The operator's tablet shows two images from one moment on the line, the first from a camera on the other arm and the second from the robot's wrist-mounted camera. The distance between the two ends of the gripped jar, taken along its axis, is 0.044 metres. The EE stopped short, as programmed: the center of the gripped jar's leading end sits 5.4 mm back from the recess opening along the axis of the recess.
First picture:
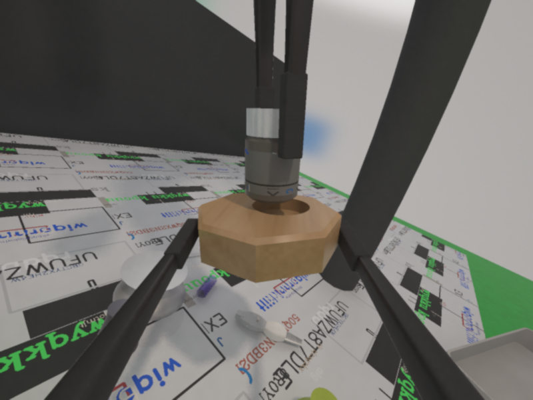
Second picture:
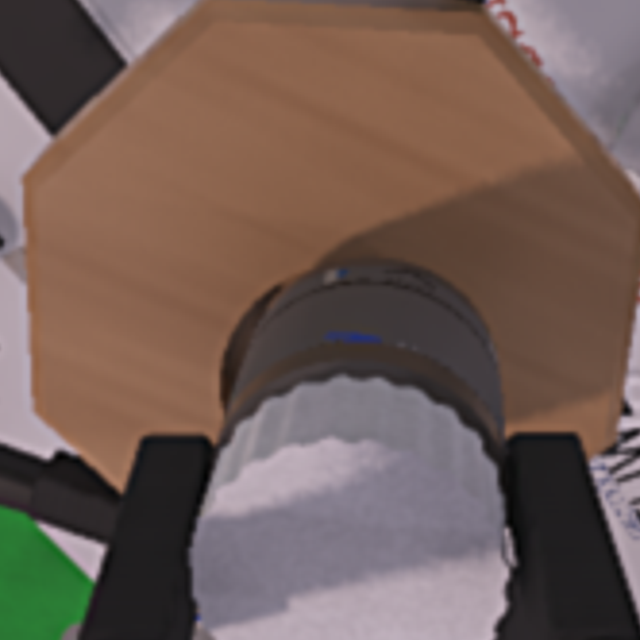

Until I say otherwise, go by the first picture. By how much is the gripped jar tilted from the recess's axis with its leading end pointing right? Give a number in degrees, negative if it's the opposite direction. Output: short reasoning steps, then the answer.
Leading end at (271, 195)
30 mm back along its center line: (273, 139)
If it were straight, that would be at (272, 138)
The difference has a component of 1.0 px right
At about 1.98 px/mm, that's 1.0 / 1.98 = 0.5 mm
Its rear end leans asin(0.5 / 30) = 1° that way, so its leading end points left
=> -1

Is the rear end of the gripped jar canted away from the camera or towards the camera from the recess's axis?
Towards
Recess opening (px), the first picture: (280, 205)
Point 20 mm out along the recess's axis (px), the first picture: (282, 169)
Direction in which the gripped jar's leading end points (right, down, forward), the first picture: [-0.03, 0.93, 0.37]
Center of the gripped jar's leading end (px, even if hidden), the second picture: (373, 369)
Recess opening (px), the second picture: (353, 389)
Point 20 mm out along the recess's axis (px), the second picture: (353, 470)
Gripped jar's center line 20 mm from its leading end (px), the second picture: (363, 450)
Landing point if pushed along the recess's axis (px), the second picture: (372, 350)
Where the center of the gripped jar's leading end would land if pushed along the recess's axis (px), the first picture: (270, 204)

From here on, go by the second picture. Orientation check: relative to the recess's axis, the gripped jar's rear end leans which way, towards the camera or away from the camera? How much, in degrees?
0 deg

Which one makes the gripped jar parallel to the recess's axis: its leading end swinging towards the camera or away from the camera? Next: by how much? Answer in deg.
0 deg

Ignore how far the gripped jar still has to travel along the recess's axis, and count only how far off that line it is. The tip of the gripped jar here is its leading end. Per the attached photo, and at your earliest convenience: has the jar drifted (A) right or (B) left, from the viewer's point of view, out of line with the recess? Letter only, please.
A
